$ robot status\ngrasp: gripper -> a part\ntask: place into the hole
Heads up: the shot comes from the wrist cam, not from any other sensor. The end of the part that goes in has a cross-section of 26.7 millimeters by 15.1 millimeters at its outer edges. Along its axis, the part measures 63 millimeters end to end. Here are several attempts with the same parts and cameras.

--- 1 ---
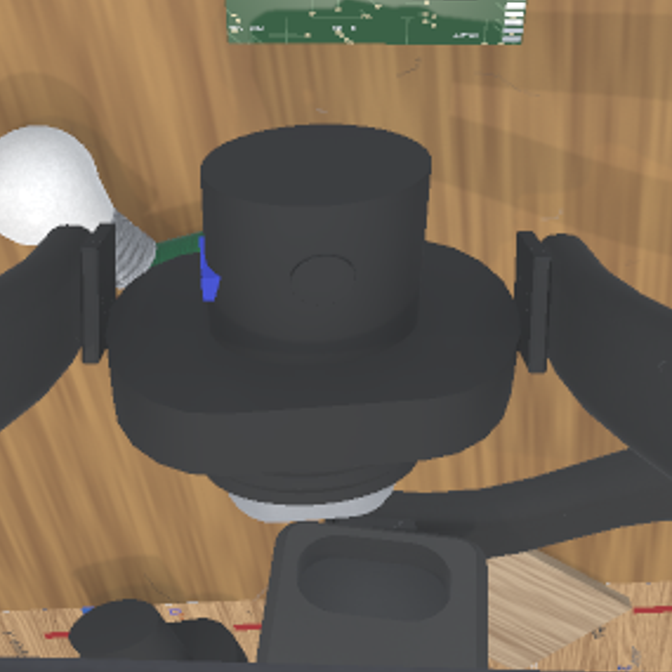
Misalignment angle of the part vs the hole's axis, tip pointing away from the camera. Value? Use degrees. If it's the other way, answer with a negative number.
0
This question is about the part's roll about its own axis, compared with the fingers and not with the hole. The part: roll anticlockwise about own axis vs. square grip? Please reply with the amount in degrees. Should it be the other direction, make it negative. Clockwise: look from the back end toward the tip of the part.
7
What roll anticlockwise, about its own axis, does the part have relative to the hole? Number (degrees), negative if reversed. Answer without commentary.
13
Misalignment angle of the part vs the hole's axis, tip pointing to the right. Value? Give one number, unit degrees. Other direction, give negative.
0
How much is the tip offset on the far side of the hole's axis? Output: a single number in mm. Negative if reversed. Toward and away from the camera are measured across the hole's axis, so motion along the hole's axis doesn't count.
-2.1
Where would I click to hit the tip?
(310, 481)
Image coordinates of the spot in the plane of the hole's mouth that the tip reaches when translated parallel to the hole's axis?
(309, 583)

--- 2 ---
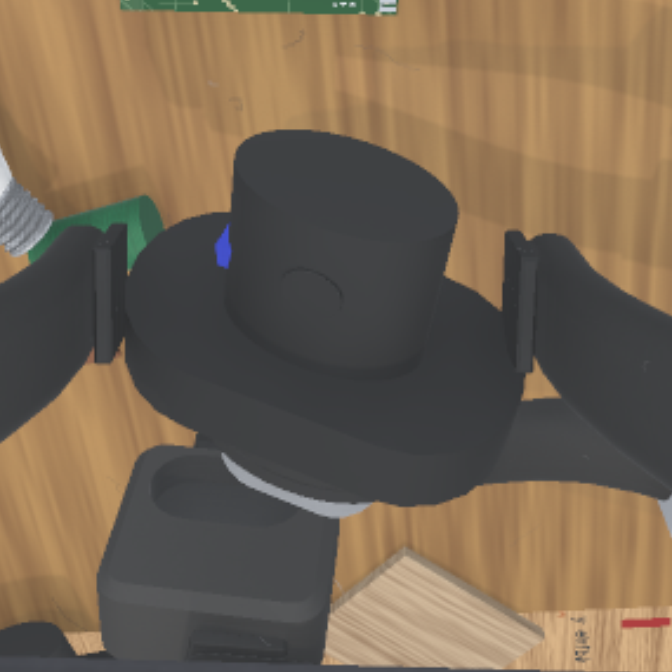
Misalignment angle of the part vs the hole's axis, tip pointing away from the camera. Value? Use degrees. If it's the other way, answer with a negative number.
13
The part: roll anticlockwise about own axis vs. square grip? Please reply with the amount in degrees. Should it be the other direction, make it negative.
-20
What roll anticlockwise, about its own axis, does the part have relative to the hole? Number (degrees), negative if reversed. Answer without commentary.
-13
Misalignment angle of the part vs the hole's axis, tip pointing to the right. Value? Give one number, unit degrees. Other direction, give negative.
-4
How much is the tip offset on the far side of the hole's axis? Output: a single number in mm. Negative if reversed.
-10.8
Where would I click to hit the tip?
(300, 464)
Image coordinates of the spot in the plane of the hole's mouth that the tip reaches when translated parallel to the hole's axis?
(298, 537)

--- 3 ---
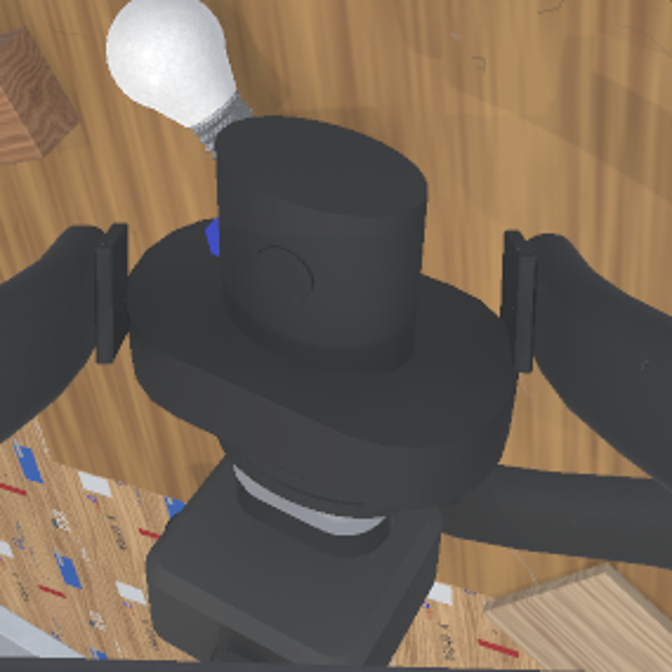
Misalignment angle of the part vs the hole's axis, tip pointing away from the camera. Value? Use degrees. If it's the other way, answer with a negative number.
0
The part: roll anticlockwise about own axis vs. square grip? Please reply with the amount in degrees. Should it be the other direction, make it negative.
-29
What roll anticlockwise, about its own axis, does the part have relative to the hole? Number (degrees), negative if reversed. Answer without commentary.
0
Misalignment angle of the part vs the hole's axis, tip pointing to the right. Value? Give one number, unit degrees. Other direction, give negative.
0
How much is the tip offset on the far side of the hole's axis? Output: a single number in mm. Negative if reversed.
0.0
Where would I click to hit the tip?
(312, 481)
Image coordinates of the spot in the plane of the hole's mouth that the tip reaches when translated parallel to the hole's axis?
(312, 500)

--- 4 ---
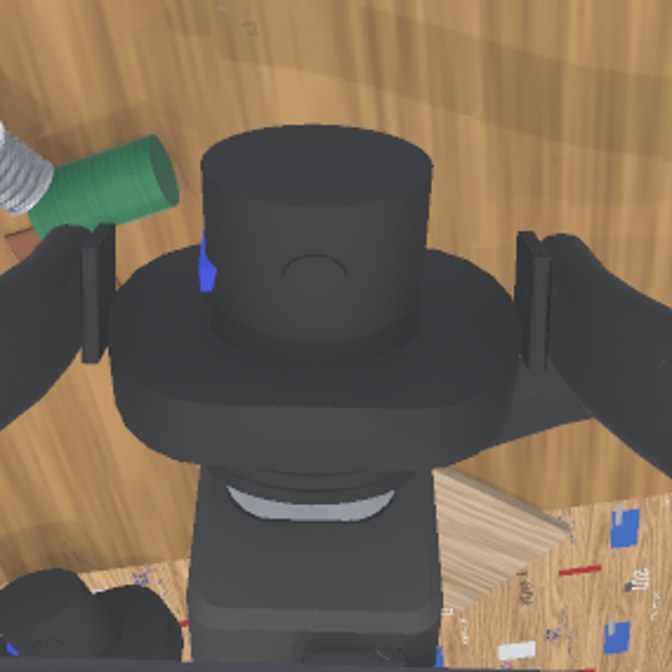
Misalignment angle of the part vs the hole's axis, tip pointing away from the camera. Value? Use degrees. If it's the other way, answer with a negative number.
0
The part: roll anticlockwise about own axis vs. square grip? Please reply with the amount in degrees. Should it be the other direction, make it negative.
0
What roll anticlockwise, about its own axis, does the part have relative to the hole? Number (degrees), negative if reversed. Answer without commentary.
0
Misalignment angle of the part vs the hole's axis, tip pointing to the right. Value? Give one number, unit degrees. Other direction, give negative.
0
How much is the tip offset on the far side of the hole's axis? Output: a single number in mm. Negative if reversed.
0.0
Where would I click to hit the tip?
(311, 481)
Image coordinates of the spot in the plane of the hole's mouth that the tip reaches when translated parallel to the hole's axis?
(311, 482)

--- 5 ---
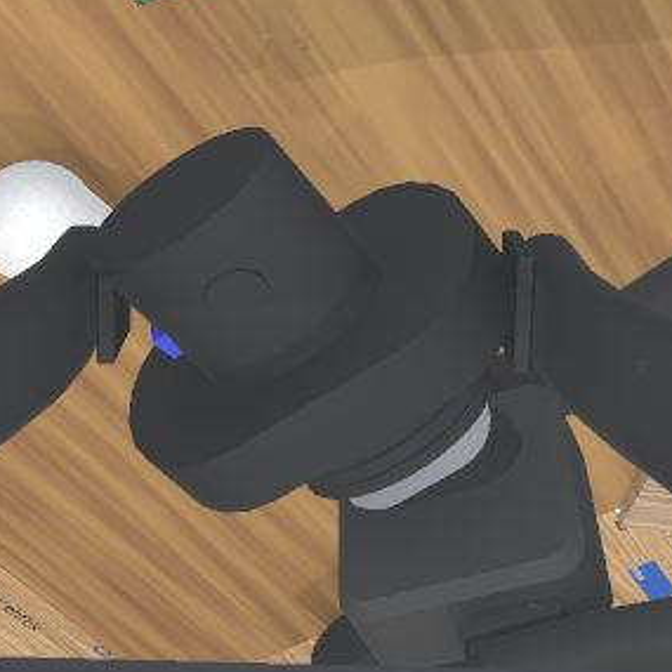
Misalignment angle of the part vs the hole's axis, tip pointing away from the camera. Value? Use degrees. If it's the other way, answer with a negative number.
1
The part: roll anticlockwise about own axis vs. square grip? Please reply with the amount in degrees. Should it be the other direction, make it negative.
12
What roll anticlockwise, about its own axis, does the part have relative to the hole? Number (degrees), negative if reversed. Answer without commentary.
10
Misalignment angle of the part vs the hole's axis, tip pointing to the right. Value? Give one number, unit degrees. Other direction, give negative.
10
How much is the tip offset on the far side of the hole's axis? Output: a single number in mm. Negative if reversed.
0.9
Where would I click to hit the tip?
(418, 450)
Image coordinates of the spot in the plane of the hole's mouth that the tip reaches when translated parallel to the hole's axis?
(423, 460)

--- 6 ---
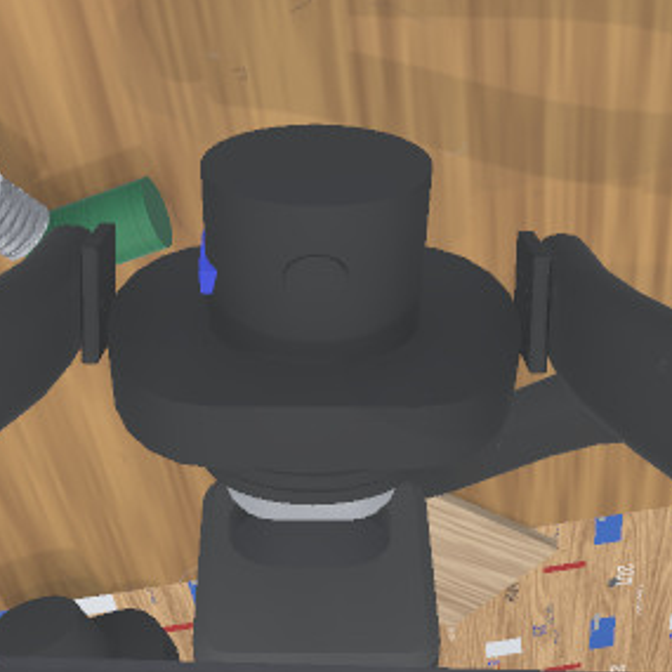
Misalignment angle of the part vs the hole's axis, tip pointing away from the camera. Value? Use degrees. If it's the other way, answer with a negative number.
0
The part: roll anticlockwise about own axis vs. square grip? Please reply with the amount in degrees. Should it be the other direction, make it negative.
1
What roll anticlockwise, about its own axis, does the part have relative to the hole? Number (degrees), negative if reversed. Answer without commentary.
0
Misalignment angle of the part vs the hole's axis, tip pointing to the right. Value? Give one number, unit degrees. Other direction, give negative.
0
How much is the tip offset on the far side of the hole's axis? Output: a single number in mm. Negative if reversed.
0.1
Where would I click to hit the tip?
(311, 481)
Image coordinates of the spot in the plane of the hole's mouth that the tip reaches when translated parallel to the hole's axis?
(310, 524)

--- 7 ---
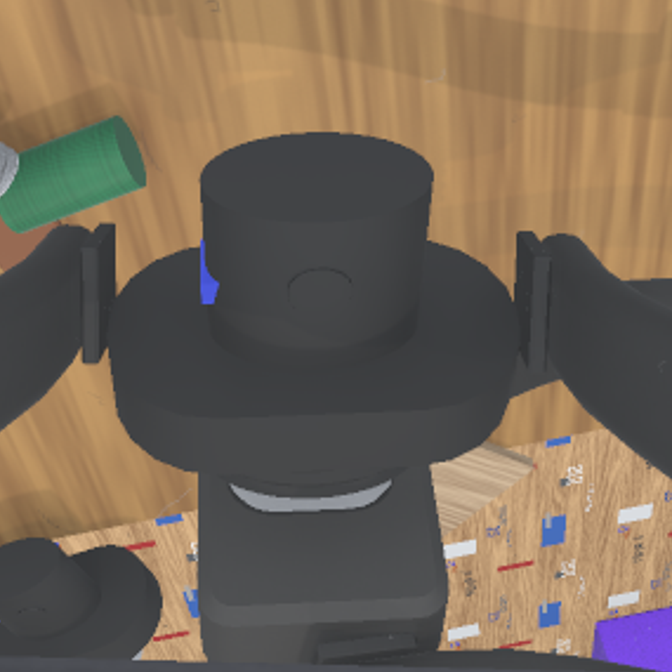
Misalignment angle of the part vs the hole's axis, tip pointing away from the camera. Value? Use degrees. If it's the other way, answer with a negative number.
0
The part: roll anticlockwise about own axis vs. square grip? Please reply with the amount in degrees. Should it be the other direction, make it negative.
5
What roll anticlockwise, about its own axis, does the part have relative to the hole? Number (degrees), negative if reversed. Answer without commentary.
0
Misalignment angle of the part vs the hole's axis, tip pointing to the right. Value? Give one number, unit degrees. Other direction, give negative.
0
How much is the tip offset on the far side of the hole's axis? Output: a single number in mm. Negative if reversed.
0.0
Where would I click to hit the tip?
(310, 470)
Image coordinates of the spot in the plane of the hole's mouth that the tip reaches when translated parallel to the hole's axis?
(310, 471)

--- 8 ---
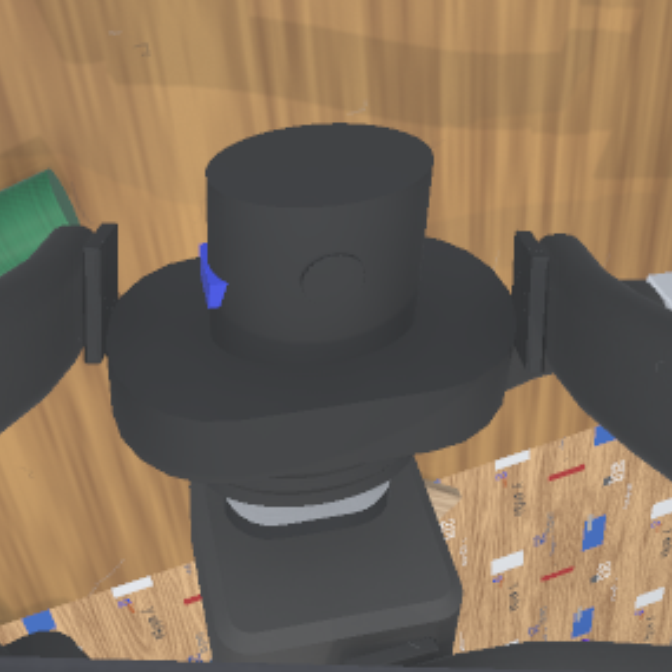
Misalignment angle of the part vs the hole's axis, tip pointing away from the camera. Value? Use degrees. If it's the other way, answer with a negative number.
0
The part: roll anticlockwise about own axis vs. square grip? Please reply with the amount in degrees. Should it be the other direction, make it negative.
14
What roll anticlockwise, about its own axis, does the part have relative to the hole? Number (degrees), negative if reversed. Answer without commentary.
0
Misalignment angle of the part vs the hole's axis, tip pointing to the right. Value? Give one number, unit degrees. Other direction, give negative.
0
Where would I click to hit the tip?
(306, 481)
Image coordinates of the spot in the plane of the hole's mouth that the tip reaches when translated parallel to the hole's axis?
(306, 492)
